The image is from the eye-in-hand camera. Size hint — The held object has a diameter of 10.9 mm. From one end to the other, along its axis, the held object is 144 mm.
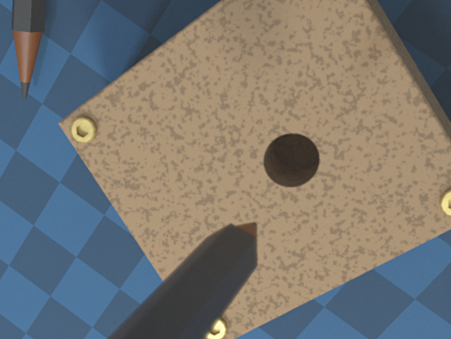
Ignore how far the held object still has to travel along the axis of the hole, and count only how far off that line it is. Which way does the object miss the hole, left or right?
left
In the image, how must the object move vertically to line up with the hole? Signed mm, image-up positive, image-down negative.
+5.8 mm
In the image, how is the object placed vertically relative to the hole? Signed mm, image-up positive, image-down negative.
-5.8 mm
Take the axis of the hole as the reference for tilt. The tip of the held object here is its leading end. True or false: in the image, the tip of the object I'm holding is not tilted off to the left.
True
